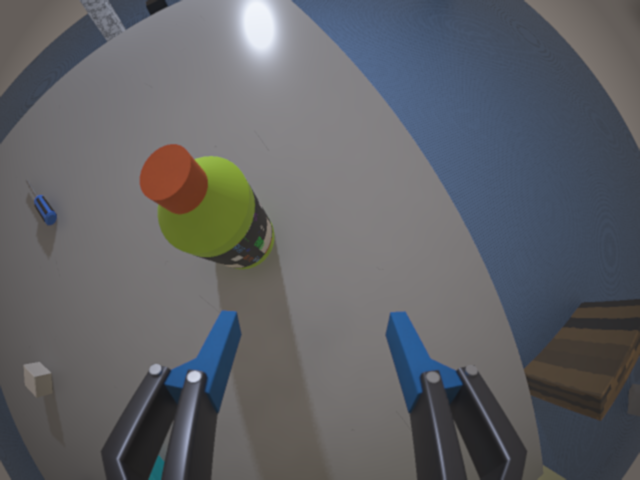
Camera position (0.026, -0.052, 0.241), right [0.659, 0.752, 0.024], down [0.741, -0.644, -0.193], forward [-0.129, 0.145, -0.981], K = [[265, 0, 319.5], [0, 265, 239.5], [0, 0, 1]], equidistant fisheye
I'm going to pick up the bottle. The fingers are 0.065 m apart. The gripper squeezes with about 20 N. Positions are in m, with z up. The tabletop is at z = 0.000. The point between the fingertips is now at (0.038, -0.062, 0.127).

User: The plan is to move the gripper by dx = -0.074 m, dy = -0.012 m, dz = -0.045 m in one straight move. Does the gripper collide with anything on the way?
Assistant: Yes

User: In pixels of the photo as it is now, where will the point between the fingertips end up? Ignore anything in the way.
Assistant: (222, 238)

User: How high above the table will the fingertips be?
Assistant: 0.082 m

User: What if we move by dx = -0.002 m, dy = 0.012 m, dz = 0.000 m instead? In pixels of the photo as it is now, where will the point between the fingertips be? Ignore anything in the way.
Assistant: (330, 305)

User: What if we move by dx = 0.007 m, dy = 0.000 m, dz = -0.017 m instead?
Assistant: (322, 331)

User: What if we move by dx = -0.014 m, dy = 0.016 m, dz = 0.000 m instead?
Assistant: (319, 277)

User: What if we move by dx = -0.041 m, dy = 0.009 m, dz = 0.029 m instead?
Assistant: (253, 226)

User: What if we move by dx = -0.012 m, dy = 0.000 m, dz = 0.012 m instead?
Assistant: (292, 306)

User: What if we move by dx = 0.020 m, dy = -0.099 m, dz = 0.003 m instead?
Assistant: (194, 465)

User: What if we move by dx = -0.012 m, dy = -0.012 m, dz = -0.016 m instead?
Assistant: (278, 319)

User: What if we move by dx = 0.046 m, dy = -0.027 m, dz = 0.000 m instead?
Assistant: (335, 431)
